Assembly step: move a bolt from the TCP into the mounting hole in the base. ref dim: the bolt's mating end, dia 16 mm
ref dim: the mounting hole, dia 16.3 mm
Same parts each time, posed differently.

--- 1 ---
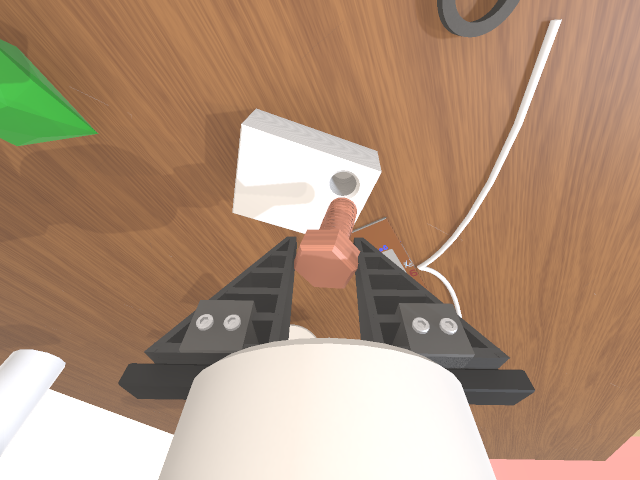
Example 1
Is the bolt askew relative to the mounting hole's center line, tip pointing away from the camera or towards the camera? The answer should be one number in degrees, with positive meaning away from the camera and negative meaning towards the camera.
1

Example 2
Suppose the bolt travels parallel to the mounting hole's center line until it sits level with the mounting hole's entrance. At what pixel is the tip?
(343, 189)

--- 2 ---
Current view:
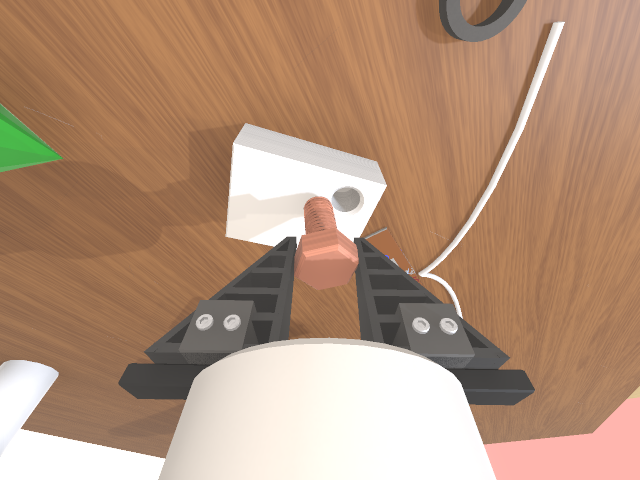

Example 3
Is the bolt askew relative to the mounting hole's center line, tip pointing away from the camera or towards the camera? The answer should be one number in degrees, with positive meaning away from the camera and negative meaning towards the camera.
-1

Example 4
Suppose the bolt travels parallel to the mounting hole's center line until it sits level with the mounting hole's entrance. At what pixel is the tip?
(317, 202)

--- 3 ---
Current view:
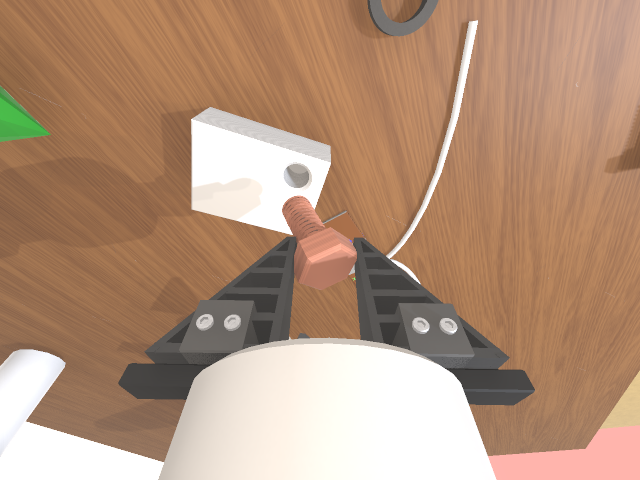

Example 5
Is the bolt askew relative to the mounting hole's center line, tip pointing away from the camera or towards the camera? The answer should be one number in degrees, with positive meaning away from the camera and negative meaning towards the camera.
-1

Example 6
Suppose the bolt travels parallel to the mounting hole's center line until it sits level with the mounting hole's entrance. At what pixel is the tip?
(300, 181)

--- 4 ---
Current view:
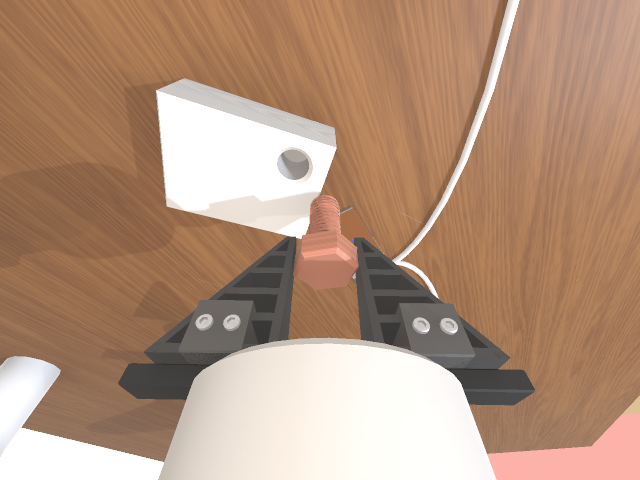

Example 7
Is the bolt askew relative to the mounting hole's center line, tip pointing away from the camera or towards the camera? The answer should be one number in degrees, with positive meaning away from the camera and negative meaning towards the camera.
-3

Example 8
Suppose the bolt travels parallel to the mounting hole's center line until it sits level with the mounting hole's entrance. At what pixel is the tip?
(324, 202)

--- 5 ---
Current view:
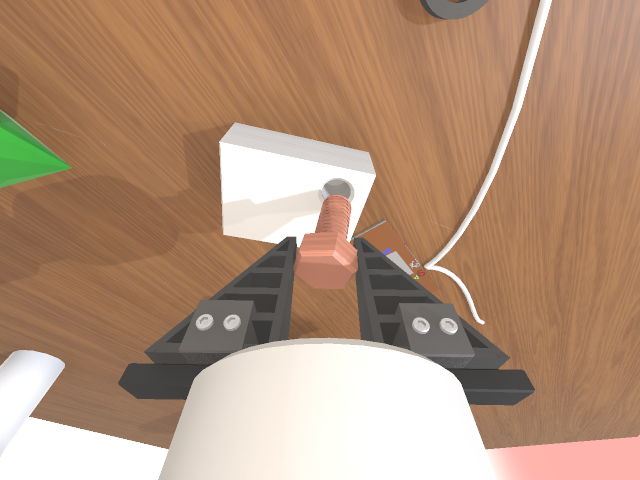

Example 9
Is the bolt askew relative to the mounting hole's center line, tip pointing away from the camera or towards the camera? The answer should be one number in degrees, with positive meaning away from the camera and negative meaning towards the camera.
-3

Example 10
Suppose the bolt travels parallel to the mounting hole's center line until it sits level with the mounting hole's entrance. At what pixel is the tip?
(336, 197)

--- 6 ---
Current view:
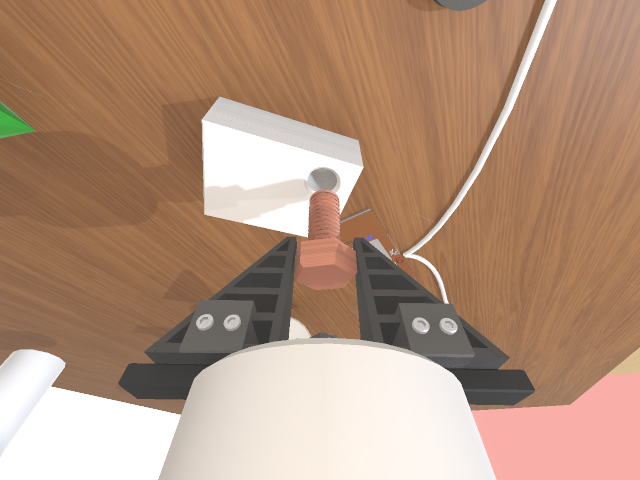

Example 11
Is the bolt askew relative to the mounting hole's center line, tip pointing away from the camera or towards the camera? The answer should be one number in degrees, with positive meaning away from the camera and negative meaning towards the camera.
-7

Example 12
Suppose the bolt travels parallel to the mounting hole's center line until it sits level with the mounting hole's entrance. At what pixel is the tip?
(324, 187)

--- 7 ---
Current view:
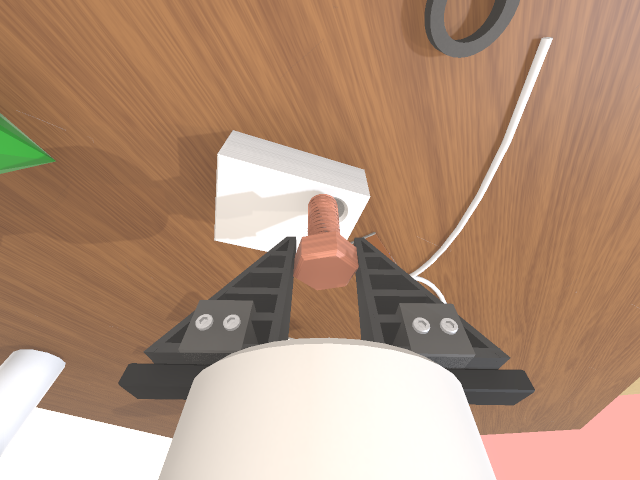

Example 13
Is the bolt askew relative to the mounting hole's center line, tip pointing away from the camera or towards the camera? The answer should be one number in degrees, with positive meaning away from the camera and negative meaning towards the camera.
-2

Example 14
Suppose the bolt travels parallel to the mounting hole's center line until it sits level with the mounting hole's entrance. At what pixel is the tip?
(322, 200)

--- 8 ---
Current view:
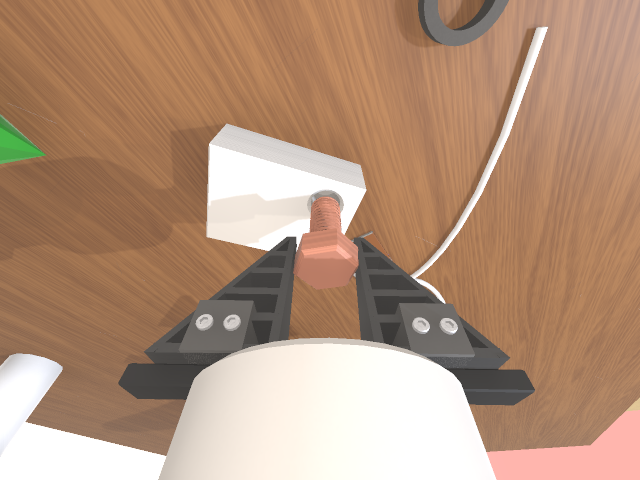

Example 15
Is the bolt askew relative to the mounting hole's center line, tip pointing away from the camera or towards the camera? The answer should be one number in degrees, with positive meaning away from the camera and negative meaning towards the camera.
0

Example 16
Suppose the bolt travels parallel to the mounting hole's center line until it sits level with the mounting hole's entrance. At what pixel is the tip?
(325, 205)
